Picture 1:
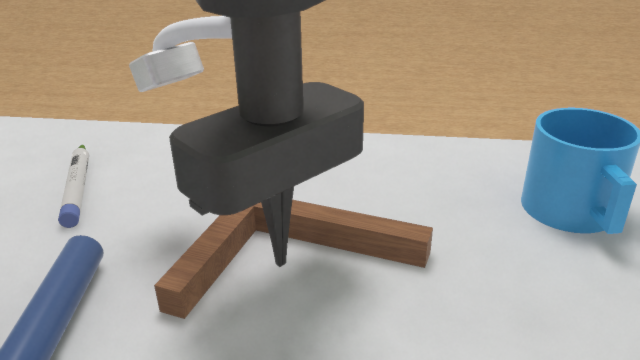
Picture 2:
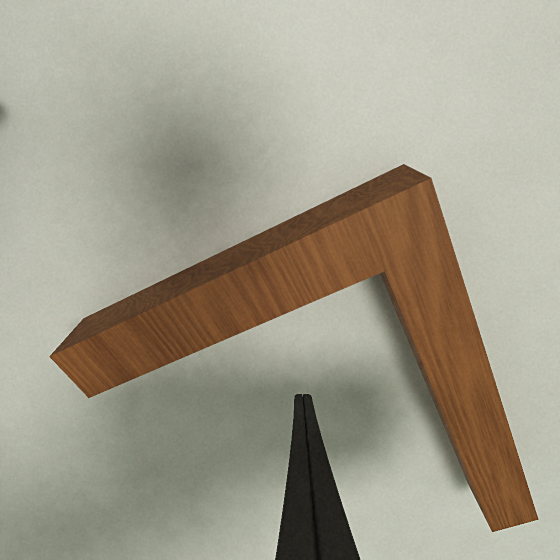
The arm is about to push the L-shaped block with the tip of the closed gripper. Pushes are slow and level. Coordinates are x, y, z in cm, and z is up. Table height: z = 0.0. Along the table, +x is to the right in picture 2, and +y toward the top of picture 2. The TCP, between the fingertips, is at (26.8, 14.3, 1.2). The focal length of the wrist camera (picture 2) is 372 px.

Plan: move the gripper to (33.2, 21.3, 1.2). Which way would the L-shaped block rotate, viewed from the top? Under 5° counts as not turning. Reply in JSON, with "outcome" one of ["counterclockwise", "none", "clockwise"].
{"outcome": "none"}
